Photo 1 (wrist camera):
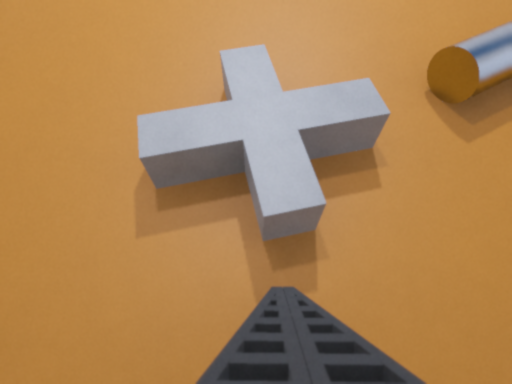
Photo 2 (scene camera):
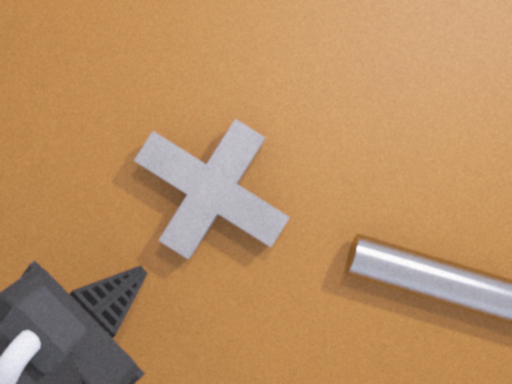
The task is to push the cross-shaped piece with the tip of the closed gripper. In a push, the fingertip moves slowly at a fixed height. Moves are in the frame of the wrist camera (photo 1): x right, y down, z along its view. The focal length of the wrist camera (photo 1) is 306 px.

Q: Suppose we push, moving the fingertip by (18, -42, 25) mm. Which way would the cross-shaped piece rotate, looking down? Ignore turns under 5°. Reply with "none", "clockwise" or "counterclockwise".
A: counterclockwise

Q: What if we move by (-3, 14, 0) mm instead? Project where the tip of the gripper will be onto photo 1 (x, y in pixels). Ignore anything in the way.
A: (274, 329)

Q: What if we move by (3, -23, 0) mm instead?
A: (290, 239)

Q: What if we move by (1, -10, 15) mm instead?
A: (282, 261)
